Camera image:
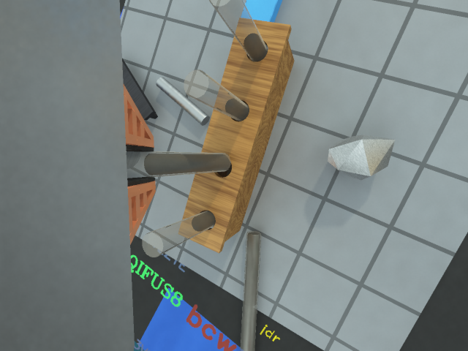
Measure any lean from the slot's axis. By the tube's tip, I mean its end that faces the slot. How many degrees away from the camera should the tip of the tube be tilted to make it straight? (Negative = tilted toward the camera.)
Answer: 13°
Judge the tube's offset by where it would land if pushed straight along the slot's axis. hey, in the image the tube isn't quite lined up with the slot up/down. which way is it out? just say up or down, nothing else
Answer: up
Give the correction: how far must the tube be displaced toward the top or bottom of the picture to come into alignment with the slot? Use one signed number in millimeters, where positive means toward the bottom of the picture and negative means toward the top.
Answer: +3 mm
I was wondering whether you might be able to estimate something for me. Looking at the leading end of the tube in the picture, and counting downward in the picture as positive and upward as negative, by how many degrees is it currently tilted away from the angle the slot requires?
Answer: -2°
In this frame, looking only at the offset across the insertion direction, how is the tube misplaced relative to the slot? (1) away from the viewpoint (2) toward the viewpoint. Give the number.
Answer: 2
